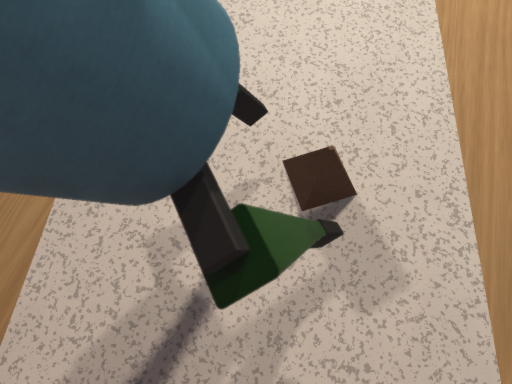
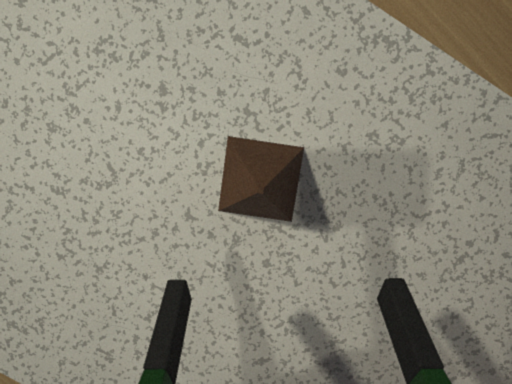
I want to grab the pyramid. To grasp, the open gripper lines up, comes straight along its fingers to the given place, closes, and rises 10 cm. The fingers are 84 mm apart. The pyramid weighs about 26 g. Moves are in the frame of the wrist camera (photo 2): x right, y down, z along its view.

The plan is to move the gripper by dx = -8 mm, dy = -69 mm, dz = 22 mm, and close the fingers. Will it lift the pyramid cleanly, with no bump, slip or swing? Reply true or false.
false

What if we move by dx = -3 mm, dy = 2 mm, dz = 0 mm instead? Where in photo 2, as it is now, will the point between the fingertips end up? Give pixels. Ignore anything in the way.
(278, 294)

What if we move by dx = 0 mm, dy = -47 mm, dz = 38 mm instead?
(277, 185)

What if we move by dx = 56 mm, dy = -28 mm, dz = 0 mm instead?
(410, 226)

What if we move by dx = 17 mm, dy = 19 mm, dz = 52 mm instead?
(303, 293)

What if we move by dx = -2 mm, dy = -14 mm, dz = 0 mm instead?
(281, 256)

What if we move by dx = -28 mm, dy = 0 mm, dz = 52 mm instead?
(231, 261)

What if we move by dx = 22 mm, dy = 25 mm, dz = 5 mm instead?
(331, 339)

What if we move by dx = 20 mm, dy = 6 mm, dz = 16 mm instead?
(322, 290)
